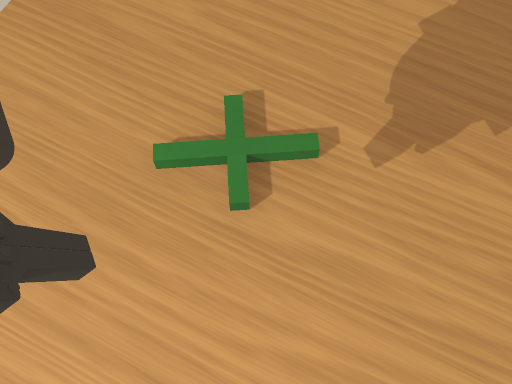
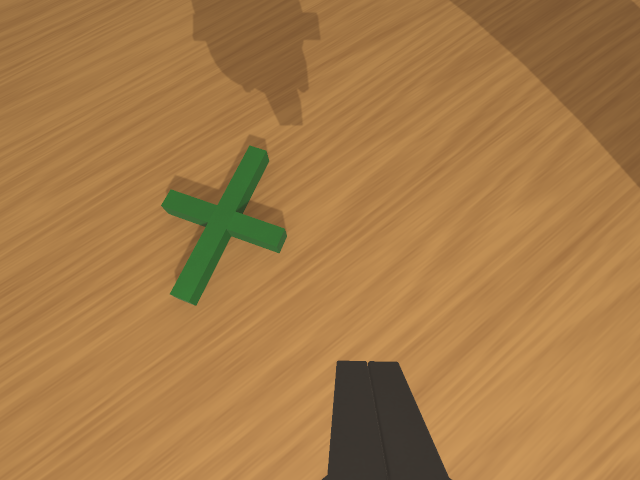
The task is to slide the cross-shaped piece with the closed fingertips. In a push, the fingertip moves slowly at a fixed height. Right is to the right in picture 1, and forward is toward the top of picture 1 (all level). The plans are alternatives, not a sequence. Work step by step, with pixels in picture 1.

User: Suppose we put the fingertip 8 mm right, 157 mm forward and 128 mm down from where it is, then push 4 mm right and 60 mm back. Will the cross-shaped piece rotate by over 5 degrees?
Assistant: Center of mass: (236, 150)
Path: (165, 113) to (166, 182)
Looking along the push, its line passes 53 mm right of the center of mass.
Pushing on the right turns it counterclockwise.
Answer: Yes.

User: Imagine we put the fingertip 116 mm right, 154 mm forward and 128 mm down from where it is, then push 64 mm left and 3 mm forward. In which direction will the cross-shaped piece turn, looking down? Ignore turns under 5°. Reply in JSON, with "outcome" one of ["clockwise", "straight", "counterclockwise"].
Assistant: Center of mass: (236, 150)
Path: (304, 115) to (222, 112)
Looking along the push, its line passes 33 mm right of the center of mass.
Pushing on the right turns it counterclockwise.
Answer: {"outcome": "counterclockwise"}

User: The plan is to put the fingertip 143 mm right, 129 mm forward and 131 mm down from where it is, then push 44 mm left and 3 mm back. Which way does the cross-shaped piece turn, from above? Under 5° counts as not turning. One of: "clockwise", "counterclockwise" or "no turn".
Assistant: Center of mass: (236, 150)
Path: (341, 145) to (284, 149)
The line of the push goes through the center of mass.
That leaves almost no lever to turn it.
Answer: no turn

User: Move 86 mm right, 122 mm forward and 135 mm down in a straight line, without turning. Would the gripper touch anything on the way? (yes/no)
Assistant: Path of the gripper's tip: (82, 257) to (267, 155)
Height above the table: 135 mm to 0 mm
After 176 mm, a finger hits the cross-shaped piece at (245, 168).
Answer: yes

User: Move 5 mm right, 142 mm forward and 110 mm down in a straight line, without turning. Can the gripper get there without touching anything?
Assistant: Path of the gripper's tip: (82, 257) to (156, 118)
Height above the table: 135 mm to 25 mm
Nothing is in the way.
Answer: Yes

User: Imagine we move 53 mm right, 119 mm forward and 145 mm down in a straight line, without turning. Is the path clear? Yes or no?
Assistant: Path of the gripper's tip: (82, 257) to (223, 165)
Height above the table: 135 mm to -10 mm
After 172 mm, a finger hits the cross-shaped piece at (215, 158).
Answer: No
